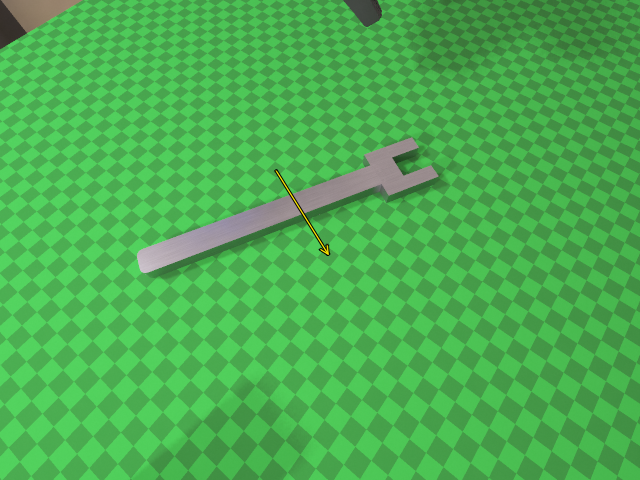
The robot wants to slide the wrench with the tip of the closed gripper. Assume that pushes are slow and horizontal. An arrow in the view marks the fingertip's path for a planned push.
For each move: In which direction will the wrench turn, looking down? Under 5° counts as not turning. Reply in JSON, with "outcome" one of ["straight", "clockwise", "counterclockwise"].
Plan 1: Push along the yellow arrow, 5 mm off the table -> {"outcome": "counterclockwise"}
